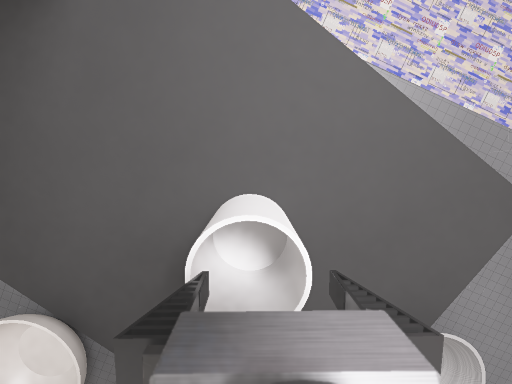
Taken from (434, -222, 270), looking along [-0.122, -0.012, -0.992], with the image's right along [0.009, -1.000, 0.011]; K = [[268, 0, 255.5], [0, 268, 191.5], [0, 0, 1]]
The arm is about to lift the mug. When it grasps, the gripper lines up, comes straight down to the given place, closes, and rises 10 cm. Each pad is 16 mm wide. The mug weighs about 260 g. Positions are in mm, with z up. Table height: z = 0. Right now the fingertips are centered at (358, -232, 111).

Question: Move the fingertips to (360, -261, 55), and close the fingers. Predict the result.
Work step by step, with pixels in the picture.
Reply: Open fingertips: (254, 249) and (344, 249)
Their height above the table: 55 mm
Way in: clear.
The fingers overlap it by 48 mm from their tips.
Width at the pads: 3 mm
Once gripped, the pads press on it about 10° from head-on.
Weight: about 260 g
Center of mass: (252, 254), 38 mm horizontally from the middle of where it's gripped
The pads can hold that.
Answer: It's held firmly, and lifts cleanly.
